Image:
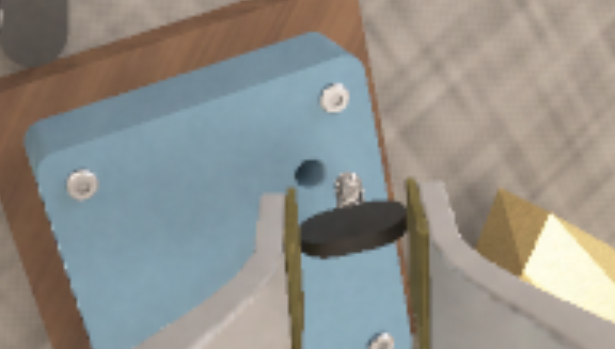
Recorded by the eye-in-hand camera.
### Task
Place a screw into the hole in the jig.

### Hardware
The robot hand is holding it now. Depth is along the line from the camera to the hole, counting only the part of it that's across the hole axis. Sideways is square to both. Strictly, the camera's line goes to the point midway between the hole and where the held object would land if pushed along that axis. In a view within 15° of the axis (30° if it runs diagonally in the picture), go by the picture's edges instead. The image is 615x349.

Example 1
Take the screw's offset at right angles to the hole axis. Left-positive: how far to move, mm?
2.8 mm

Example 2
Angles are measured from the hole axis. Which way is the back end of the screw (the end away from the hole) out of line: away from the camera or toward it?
Toward it

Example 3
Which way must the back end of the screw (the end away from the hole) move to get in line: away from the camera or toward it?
Away from the camera

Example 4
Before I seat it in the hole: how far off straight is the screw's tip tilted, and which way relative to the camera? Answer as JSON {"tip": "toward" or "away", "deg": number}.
{"tip": "away", "deg": 17}

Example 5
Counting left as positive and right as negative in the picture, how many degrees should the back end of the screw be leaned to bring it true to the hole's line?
-14°

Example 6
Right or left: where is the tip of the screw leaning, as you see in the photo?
right

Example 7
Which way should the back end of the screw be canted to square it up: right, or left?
It should be canted right.
